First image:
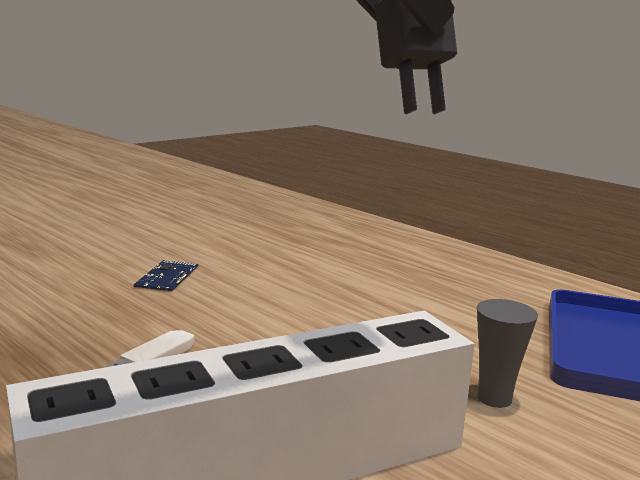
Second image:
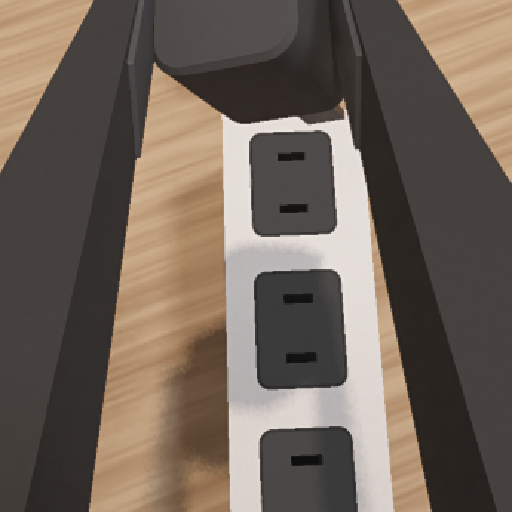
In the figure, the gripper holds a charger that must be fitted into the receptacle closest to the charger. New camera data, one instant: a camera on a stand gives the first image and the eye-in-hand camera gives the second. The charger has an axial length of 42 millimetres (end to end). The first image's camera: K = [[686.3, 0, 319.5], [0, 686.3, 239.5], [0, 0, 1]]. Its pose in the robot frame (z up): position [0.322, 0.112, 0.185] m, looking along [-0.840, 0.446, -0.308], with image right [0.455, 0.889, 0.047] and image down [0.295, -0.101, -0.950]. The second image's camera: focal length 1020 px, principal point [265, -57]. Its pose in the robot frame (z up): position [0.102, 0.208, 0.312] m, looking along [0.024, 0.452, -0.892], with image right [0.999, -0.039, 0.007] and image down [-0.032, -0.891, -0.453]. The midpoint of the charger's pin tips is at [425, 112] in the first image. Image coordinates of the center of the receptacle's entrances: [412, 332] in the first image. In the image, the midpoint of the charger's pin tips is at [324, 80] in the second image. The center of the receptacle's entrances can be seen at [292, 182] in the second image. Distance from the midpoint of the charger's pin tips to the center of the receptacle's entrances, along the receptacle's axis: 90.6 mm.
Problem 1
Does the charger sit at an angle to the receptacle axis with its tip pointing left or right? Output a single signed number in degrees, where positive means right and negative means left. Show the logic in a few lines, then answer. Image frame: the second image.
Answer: Tip at [324, 80]
30 mm back along its center line: [255, 12]
If it were straight, that would be at [337, 8]
The difference has a component of 81.1 px left
At about 7.29 px/mm, that's 81.1 / 7.29 = 11.1 mm
Its tail end leans asin(11.1 / 30) = 22° that way, so its tip points right
So: 22
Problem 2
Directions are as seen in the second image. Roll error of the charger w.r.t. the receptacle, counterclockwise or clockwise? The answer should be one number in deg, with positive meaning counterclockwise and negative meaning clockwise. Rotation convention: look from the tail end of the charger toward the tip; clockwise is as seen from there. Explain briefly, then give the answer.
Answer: Across its tip, its midline runs from [306, 84] to [342, 77]
Matched to the receptacle, that would run from [306, 84] to [342, 77]
So it's rolled about 0°
So: 0
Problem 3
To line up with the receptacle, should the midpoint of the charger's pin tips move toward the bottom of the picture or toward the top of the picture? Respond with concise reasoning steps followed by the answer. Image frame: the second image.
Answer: Tip at [324, 80], receptacle at [292, 182]
Gap along the axis ≈ 90.6 mm
Pushed straight in, it lands at [302, 205]
Its miss has a component of 22.7 px toward the bottom of the picture
Scale that way ≈ 4.12 px/mm
Offset = 22.7 / 4.12 = 5.5 mm
So: up
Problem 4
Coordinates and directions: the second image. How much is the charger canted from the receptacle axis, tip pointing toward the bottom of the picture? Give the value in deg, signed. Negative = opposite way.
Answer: 0
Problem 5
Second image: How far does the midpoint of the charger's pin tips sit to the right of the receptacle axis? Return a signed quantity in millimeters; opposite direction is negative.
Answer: 2.4
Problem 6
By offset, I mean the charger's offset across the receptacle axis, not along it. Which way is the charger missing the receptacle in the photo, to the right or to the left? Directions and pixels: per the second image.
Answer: It's missing it to the right.
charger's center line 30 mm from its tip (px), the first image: [415, 31]
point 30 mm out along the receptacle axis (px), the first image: [419, 264]
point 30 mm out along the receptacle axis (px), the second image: [296, 149]
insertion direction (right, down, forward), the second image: [-0.01, 0.45, 0.89]
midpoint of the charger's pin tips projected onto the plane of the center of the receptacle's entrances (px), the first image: [404, 336]
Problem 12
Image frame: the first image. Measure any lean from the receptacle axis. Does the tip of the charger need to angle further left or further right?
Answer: Further left
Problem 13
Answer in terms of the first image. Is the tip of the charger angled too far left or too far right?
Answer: Too far right
